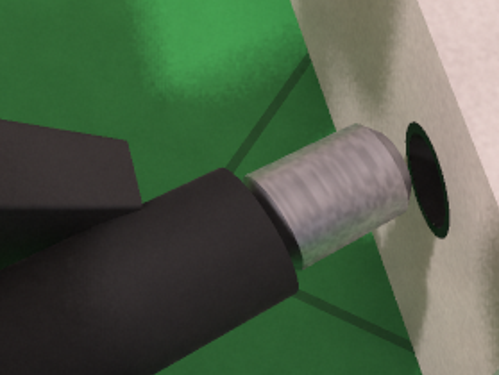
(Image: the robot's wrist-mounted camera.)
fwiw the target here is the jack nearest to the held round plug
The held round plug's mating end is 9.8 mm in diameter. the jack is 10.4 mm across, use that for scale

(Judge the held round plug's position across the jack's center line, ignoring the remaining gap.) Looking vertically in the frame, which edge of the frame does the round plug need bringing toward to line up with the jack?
The bottom edge
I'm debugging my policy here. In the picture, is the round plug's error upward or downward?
Upward
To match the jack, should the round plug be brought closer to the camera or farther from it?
Farther
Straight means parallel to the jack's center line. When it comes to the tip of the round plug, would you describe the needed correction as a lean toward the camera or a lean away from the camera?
Toward
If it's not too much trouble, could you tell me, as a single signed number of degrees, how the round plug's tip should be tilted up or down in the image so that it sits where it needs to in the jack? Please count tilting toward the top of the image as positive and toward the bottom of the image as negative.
-14°
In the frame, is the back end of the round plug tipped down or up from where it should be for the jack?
down
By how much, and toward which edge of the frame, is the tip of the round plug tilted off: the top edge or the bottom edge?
14° toward the top edge
